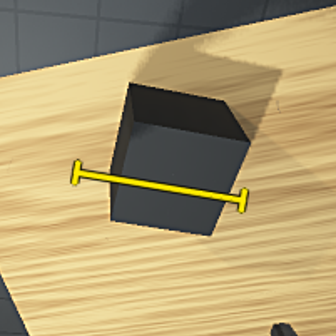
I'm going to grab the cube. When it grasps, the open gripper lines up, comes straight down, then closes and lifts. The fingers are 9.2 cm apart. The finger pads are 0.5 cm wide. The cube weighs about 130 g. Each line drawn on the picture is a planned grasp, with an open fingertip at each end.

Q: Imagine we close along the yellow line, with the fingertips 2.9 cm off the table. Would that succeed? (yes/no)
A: yes
